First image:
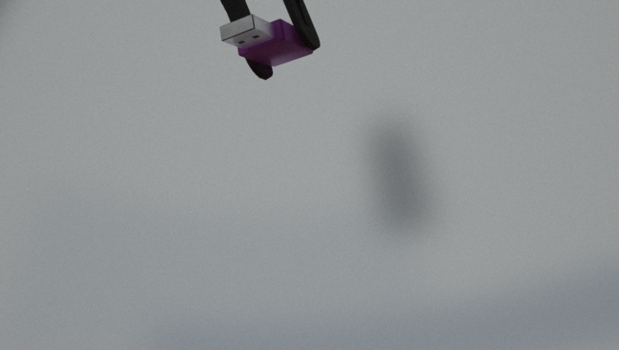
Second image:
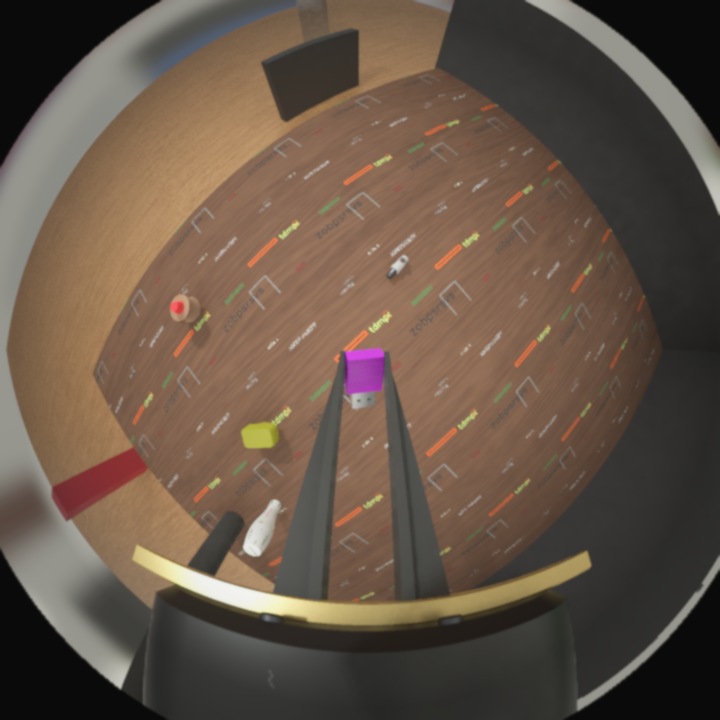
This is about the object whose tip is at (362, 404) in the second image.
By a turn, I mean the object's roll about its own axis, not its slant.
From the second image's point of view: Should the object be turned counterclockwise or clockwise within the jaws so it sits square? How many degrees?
13.2 deg clockwise
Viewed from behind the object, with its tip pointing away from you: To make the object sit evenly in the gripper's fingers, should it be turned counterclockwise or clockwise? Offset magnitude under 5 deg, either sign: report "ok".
Clockwise
